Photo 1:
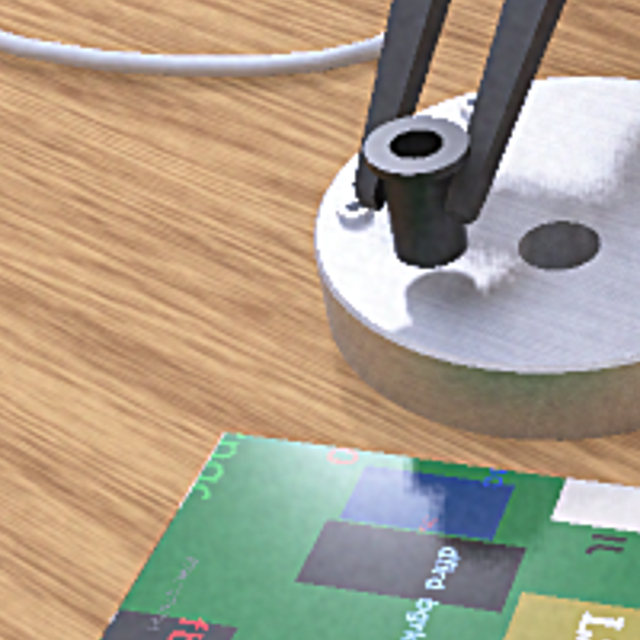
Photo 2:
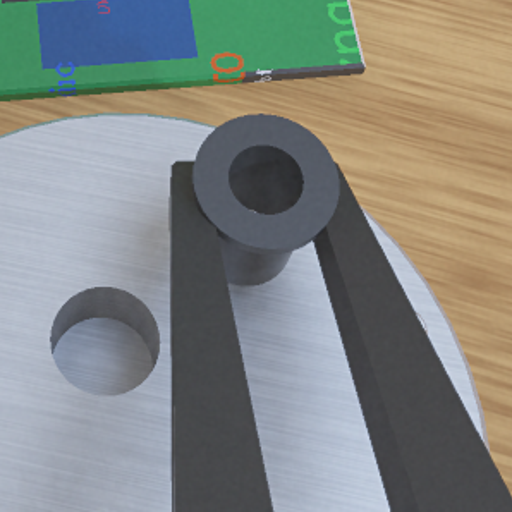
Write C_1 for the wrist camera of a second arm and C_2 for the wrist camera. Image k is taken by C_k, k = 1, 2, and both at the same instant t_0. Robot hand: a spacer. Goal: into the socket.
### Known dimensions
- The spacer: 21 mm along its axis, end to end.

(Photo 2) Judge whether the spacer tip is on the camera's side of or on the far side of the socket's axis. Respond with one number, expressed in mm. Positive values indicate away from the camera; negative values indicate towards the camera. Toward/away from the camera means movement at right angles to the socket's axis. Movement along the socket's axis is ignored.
+17
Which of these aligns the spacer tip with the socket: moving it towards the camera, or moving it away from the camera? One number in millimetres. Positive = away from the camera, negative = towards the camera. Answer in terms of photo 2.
-17
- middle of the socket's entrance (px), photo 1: (559, 245)
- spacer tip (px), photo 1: (431, 246)
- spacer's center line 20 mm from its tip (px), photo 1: (417, 148)
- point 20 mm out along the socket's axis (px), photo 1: (551, 150)
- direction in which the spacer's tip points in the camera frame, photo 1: [0.03, 0.76, 0.65]
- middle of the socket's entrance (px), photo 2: (105, 340)
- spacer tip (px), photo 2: (243, 239)
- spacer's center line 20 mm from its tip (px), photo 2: (264, 182)
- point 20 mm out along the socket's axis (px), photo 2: (110, 294)
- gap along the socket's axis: 5 mm
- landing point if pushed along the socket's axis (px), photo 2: (238, 252)
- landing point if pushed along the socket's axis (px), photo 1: (434, 269)
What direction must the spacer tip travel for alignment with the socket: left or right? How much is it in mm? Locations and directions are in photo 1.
right, 22 mm
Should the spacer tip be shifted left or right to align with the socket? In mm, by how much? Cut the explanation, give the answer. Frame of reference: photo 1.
right, 22 mm
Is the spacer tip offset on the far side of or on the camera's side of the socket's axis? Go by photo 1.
camera's side
